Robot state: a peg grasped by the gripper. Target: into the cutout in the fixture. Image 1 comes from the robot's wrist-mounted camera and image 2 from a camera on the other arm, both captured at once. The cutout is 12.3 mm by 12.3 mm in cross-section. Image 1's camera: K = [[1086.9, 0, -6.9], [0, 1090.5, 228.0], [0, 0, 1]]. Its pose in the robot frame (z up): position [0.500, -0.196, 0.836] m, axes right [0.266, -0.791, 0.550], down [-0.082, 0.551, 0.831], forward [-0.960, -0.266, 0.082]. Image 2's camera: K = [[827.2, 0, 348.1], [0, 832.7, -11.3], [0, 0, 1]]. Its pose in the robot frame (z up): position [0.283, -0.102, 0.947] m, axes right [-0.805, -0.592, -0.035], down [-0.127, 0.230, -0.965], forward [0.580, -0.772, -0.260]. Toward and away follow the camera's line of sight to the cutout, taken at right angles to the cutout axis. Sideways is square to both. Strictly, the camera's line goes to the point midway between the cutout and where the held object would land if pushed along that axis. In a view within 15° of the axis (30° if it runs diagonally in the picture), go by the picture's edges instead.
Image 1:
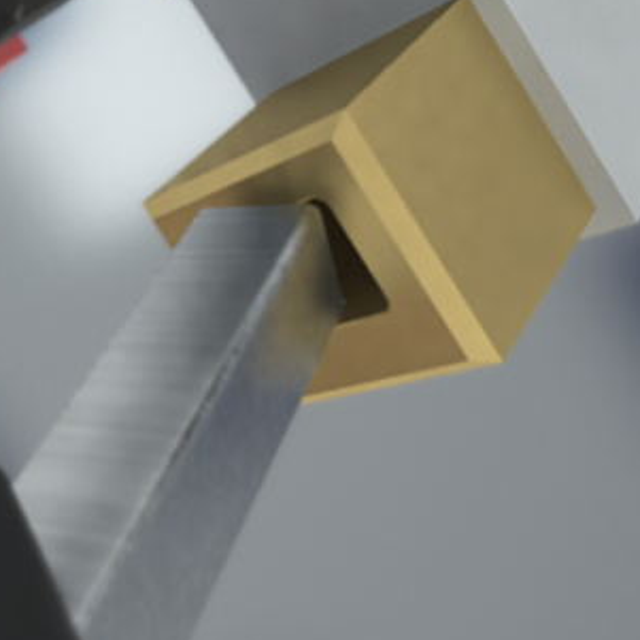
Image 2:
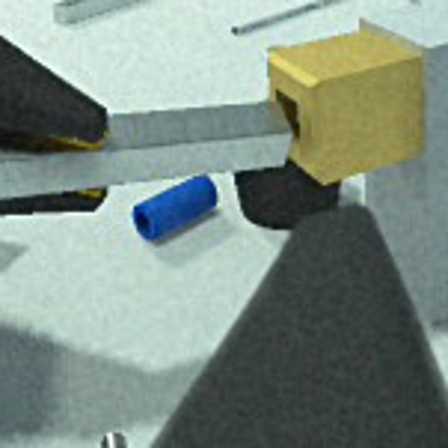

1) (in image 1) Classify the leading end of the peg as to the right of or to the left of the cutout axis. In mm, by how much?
2.9 mm left
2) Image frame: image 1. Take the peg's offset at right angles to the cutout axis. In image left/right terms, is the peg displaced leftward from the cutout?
Yes
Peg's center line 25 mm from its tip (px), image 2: (179, 143)
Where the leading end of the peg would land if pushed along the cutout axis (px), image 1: (281, 248)
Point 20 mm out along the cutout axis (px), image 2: (211, 139)
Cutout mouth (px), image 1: (303, 271)
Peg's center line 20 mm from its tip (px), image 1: (189, 402)
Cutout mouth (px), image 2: (287, 118)
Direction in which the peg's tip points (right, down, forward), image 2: [0.90, -0.02, 0.43]
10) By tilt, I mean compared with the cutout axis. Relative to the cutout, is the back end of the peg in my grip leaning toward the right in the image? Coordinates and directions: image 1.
Yes
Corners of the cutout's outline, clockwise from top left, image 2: (274, 87), (297, 103), (300, 151), (277, 133)
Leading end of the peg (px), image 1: (270, 260)
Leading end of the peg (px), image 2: (280, 132)
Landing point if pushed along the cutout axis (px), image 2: (289, 130)
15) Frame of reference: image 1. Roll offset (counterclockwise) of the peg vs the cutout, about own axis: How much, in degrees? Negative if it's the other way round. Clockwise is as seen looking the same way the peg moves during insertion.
-22
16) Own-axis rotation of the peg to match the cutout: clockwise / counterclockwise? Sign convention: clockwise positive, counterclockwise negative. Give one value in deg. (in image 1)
-22
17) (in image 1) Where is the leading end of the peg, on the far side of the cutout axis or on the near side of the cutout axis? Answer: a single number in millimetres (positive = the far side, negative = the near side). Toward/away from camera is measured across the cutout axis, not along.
-0.5
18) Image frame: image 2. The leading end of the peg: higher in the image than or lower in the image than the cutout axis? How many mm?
2.9 mm lower
